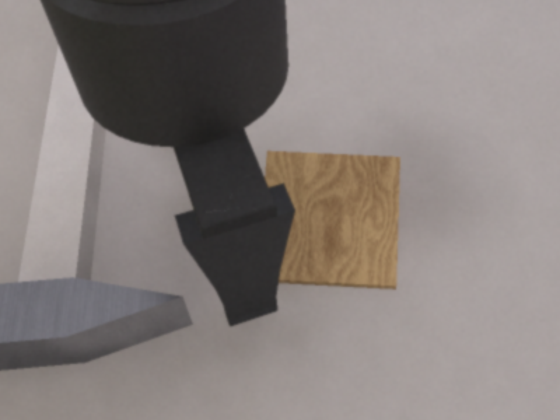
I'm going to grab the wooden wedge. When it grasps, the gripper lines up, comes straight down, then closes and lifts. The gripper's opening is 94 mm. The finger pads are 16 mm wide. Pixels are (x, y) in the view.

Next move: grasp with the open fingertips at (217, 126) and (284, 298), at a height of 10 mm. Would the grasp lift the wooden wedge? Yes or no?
No
